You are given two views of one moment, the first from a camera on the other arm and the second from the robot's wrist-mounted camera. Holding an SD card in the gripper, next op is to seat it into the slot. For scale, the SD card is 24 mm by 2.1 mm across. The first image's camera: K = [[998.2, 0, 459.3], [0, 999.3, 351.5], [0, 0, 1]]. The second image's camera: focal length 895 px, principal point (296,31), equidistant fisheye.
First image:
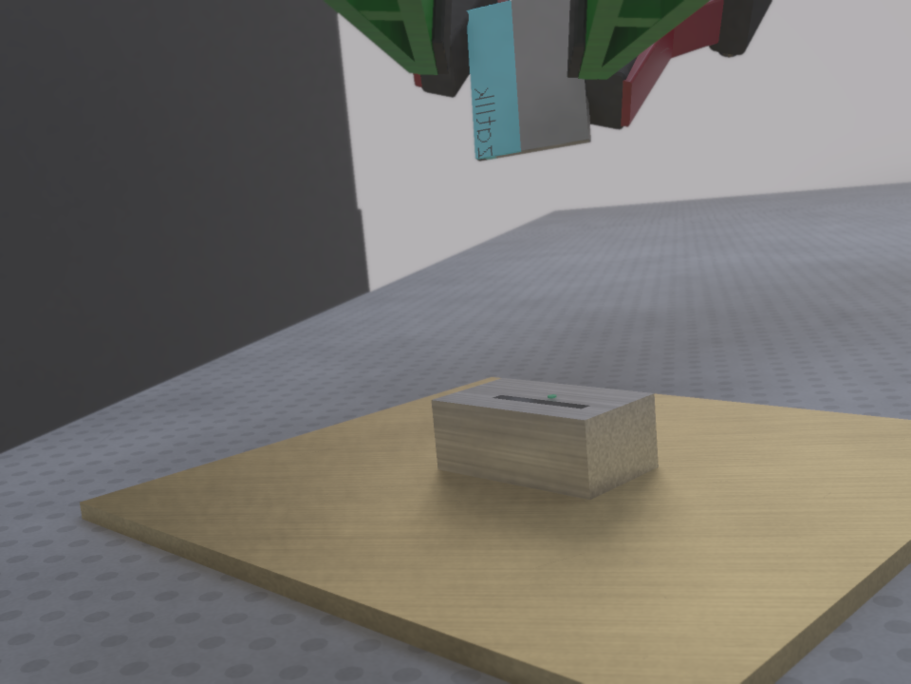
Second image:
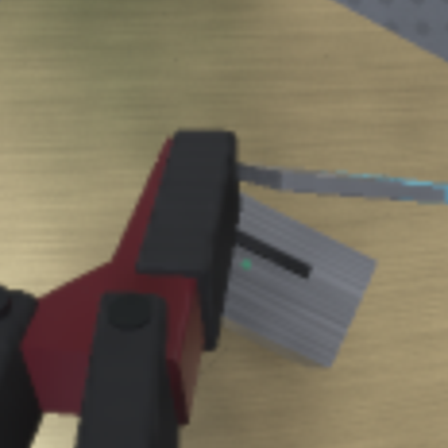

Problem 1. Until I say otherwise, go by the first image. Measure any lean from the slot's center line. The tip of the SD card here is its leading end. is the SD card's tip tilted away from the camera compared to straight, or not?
no
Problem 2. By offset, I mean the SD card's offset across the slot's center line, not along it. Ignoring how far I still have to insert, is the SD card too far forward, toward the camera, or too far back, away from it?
It's too far forward.
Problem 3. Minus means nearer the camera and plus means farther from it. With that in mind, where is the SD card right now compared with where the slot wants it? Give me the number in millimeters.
-3 mm
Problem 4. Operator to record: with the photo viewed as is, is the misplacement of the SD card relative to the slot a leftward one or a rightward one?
Rightward
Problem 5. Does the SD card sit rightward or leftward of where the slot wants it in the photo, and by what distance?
Rightward, 2 mm
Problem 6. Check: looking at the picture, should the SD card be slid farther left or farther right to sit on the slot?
Farther left
